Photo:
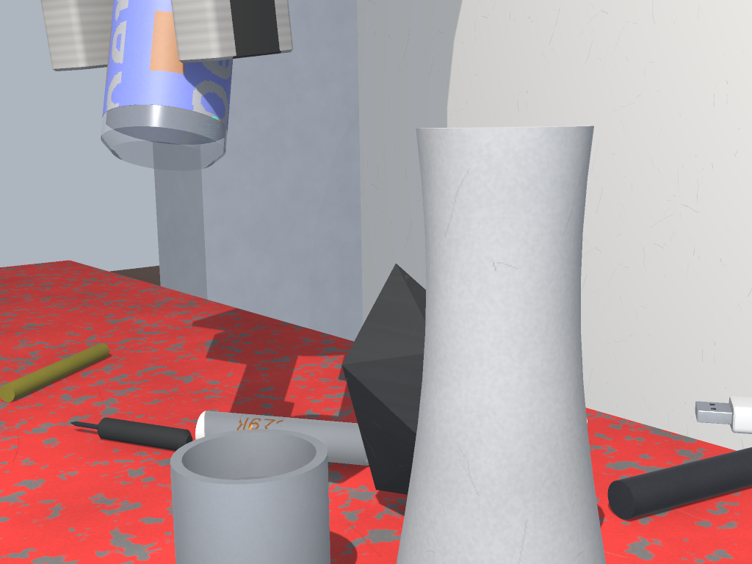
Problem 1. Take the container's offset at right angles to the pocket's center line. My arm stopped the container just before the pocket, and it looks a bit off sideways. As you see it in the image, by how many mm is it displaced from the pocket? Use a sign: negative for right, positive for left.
+14.2 mm
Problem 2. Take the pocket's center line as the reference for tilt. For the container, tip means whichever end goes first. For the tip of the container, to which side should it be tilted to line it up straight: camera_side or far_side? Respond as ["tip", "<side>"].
["tip", "far_side"]
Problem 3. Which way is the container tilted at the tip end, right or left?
Left
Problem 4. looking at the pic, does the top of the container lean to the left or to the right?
right
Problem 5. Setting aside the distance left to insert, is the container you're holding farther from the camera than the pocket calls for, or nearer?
Nearer
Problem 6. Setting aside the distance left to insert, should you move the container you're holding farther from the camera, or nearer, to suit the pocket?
Farther
